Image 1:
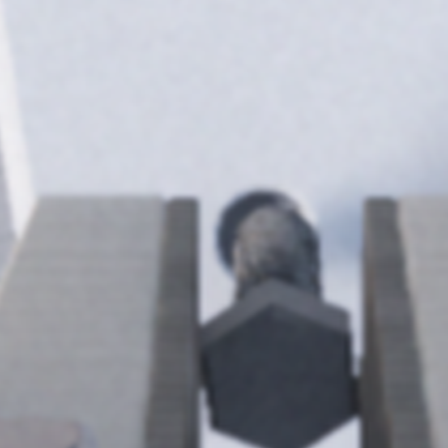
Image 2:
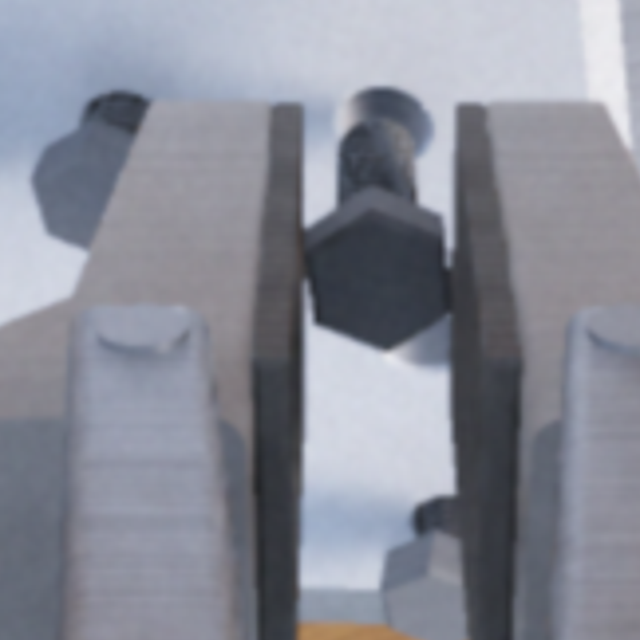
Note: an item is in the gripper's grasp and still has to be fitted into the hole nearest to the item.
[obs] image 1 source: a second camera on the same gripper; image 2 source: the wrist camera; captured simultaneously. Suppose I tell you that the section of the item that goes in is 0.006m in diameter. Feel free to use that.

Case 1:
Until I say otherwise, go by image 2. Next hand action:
Swing the item's back end 6.1° to the left and 17.4° away from the viewer, pivoting on its leading end. Then guide it straight in.
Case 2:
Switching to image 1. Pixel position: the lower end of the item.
(277, 244)
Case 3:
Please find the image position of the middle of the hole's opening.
(266, 238)
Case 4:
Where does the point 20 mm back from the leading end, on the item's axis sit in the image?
(280, 364)
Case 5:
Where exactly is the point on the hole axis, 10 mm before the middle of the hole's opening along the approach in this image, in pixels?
(293, 253)
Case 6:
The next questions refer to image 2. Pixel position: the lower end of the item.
(375, 153)
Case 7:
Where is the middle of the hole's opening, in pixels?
(384, 126)
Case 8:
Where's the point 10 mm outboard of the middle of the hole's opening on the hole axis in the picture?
(362, 207)
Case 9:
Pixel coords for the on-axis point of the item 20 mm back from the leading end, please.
(378, 264)
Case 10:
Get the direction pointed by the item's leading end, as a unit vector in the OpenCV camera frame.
[0.00, -0.42, 0.91]
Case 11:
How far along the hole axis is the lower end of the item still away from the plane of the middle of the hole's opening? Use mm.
4 mm
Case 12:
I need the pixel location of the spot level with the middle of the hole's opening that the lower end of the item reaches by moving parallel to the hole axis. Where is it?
(383, 125)
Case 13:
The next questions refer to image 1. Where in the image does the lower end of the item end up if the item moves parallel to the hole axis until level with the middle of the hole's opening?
(268, 239)
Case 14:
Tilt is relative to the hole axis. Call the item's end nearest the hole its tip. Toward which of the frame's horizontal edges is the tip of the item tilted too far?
Toward the top edge
